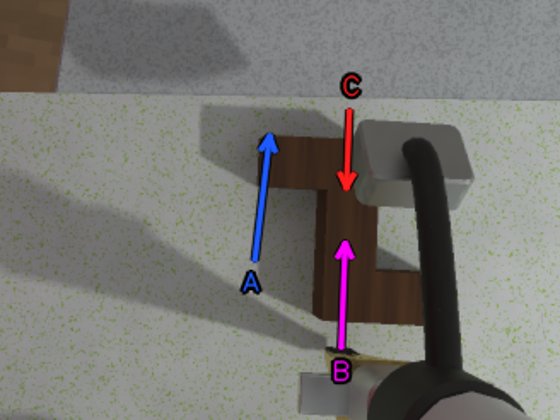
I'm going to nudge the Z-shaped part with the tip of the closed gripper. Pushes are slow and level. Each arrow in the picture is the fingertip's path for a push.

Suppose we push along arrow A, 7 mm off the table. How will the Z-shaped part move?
It slides, and turns clockwise by about 20° (seen from above).
